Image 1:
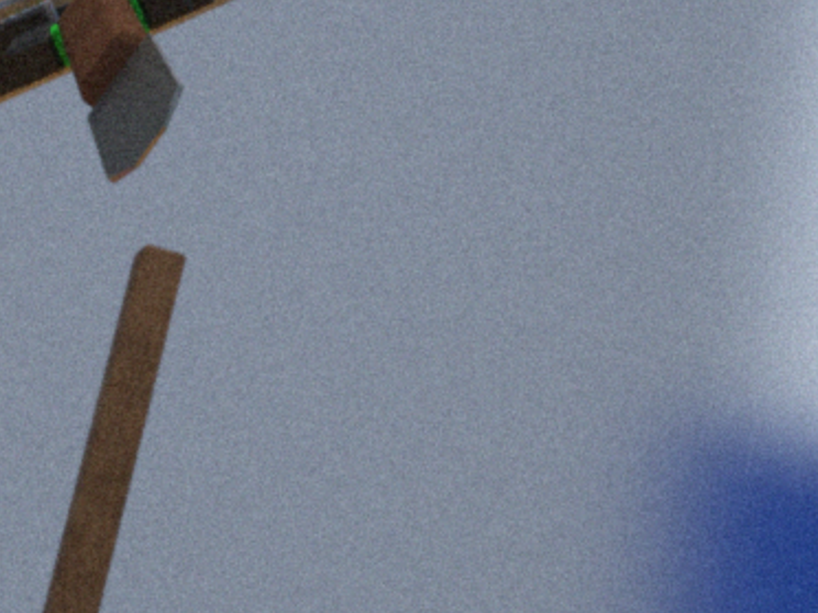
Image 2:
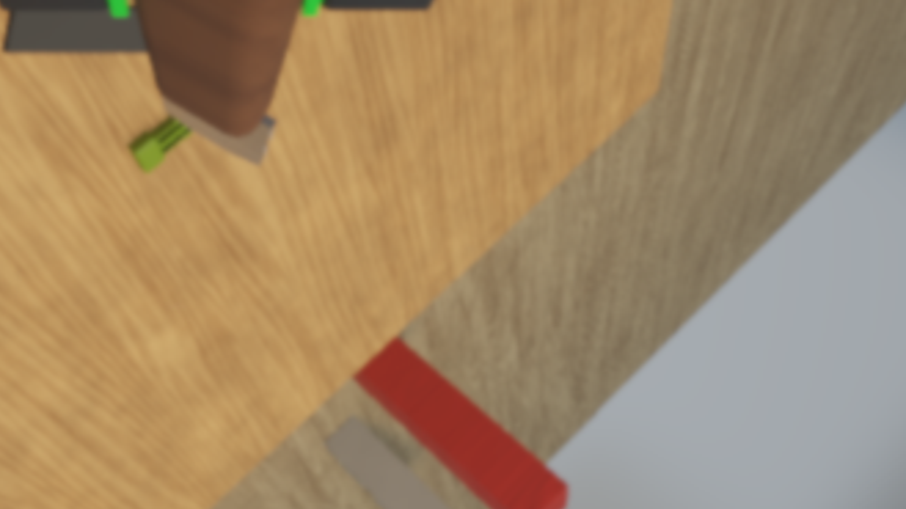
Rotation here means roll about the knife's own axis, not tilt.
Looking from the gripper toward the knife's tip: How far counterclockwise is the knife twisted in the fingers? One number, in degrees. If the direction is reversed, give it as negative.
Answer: -31
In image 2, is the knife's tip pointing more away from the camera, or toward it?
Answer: away
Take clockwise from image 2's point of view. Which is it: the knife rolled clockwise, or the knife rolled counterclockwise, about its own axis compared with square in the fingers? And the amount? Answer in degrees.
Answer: 31° clockwise
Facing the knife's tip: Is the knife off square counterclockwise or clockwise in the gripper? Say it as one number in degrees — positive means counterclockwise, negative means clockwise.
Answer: 31
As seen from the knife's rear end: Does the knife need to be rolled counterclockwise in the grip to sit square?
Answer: yes
